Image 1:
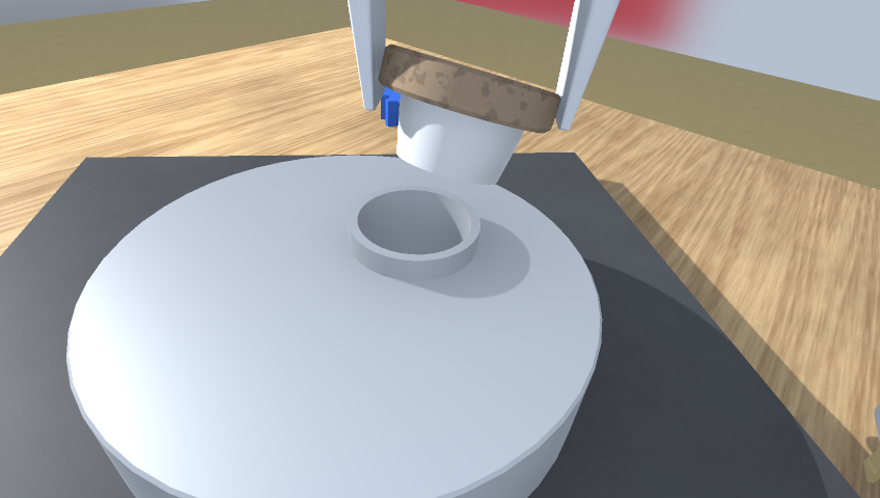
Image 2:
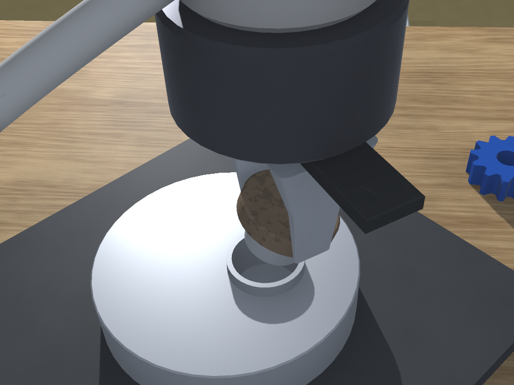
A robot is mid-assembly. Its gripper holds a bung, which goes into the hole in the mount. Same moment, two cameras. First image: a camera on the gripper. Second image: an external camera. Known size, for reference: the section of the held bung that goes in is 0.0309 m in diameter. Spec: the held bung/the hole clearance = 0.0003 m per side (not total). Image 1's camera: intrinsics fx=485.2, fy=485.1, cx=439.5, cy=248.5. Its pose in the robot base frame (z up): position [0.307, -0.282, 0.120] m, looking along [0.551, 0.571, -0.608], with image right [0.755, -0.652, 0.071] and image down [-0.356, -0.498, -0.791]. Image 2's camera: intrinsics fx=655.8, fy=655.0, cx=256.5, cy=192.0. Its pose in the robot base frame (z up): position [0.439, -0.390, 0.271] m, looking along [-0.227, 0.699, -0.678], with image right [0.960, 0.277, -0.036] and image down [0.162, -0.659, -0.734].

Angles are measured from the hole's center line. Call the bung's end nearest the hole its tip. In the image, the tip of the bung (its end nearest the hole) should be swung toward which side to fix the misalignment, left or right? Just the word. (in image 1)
right
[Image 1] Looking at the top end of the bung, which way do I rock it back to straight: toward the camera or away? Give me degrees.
Toward the camera, 17°
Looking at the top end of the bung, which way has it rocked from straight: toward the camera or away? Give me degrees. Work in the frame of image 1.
Away from the camera, 17°
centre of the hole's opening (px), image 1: (414,219)
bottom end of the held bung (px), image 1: (447,166)
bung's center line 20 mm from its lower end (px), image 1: (470,86)
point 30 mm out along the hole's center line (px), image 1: (419,115)
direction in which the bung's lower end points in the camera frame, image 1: [-0.27, 0.90, 0.34]
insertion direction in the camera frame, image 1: [-0.07, 0.79, 0.61]
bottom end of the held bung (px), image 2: (273,241)
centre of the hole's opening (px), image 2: (265,256)
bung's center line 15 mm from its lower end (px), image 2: (284,218)
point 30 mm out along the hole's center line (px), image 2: (263,210)
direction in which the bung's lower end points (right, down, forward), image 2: [-0.31, 0.69, 0.66]
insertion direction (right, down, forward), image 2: [0.04, 0.73, 0.68]
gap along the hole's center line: 17.1 mm
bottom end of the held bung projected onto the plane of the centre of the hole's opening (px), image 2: (274,267)
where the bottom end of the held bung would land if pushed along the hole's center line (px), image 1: (442,221)
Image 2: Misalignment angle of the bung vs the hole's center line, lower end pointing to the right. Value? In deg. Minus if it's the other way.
-20
